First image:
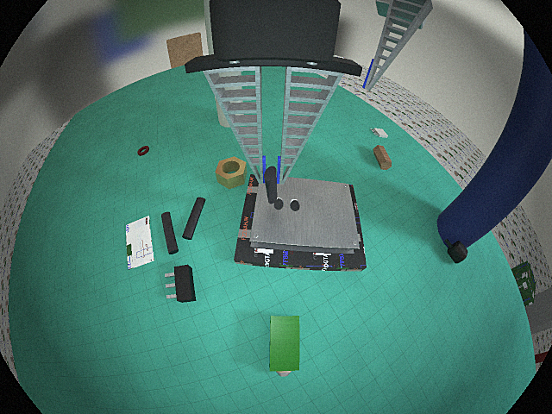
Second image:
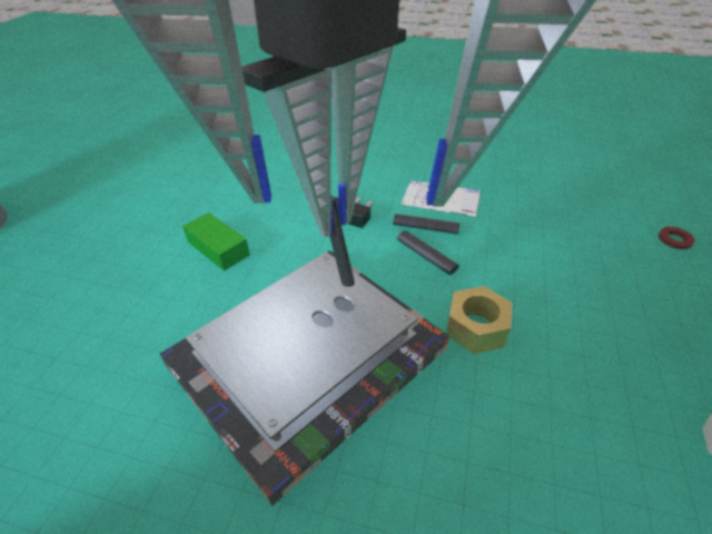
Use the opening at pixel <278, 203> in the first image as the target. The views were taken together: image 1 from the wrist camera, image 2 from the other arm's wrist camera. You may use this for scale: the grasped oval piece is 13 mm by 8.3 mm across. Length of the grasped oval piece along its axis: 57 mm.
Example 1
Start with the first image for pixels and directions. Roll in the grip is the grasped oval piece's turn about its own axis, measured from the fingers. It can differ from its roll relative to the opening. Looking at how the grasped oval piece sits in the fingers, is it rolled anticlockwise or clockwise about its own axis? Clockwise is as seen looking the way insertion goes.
clockwise
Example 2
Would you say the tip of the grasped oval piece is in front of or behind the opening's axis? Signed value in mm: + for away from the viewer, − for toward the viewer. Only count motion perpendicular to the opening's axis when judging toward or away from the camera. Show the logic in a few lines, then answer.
The first image: leading end at (272, 198), opening at (278, 203)
The second image: leading end at (348, 282), opening at (343, 303)
Let g be the gap along the axis, d the offset away from the first image's camera, and s the offset to the right in the first image
s ≈ -6.6 mm
In the first image it looks 4.8 mm out along the axis: 0.58 g + 0.81 d + 0.02 s = 4.8
In the second image it looks 13.1 mm out along the axis: 0.67 g - 0.56 d - 0.48 s = 13.1
Solving: g = 12.5 mm, d = -2.8 mm
So: -2.8
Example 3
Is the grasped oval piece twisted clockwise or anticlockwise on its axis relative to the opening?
clockwise
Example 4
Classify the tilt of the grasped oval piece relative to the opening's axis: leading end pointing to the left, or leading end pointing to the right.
right
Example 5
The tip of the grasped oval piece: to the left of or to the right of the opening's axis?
left
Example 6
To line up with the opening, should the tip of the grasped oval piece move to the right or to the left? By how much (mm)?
6.6 mm right
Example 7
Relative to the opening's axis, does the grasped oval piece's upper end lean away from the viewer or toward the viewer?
toward
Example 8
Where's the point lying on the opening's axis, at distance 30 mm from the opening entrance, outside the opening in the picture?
(280, 185)
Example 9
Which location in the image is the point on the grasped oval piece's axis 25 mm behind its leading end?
(271, 189)
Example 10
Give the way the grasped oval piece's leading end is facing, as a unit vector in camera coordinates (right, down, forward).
[0.02, 0.27, 0.96]
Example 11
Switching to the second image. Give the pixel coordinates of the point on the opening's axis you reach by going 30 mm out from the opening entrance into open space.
(342, 269)
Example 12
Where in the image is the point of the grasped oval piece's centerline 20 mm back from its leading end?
(341, 254)
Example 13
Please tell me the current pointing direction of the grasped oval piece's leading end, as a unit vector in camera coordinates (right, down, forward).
[0.20, 0.87, 0.46]
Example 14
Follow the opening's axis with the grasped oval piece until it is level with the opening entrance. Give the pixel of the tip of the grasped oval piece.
(348, 295)
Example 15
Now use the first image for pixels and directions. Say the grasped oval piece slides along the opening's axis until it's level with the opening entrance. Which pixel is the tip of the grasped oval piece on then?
(272, 205)
